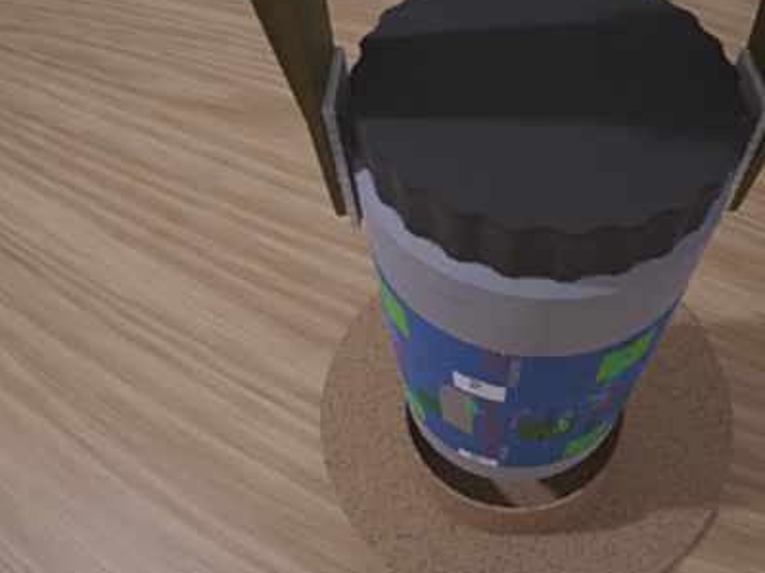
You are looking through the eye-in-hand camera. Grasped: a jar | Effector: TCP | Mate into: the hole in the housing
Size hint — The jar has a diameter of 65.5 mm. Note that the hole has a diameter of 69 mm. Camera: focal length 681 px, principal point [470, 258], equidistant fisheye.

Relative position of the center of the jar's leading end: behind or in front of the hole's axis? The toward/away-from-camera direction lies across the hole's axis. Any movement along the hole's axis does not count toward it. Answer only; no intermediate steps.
Behind

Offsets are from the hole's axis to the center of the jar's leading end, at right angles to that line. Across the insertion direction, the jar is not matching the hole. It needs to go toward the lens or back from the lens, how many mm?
Toward the lens, 3 mm.

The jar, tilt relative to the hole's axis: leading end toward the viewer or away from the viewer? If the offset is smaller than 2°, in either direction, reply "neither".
Away

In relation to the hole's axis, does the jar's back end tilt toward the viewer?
Yes
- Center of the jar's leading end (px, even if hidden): [514, 377]
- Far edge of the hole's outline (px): [526, 309]
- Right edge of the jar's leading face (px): [614, 388]
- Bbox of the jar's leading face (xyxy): [412, 289, 614, 474]
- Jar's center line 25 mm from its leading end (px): [519, 341]
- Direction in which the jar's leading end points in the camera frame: [0.01, 0.54, 0.84]
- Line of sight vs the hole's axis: 23°
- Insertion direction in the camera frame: [0.01, 0.58, 0.82]
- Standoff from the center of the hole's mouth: 11 mm
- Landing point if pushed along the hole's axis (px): [512, 392]
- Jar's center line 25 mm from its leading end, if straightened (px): [518, 337]
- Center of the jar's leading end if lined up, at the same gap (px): [517, 387]
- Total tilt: 3°
